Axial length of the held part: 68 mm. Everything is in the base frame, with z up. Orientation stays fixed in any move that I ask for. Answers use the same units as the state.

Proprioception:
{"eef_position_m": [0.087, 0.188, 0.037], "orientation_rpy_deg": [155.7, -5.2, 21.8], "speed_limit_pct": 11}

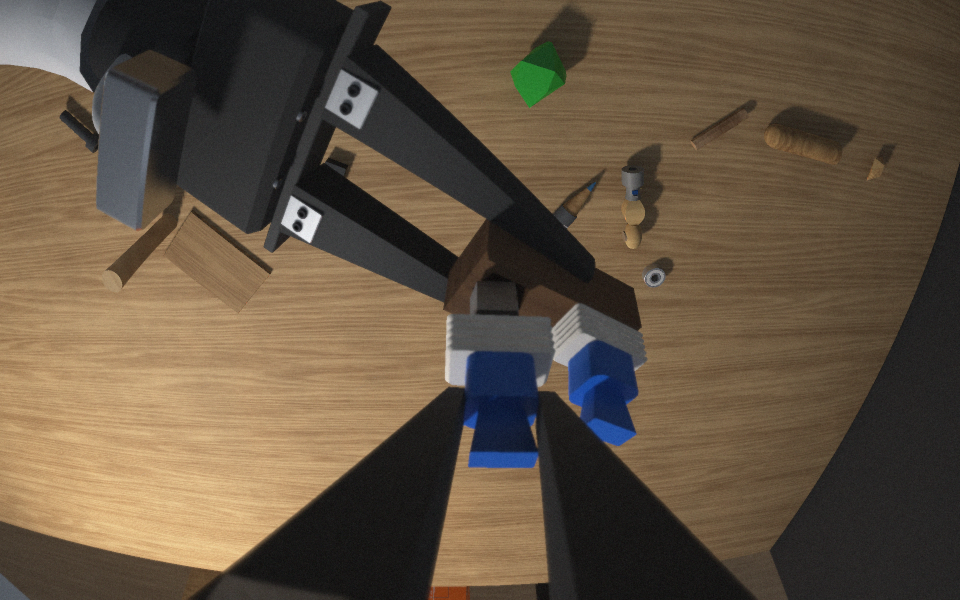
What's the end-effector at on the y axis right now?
0.188 m
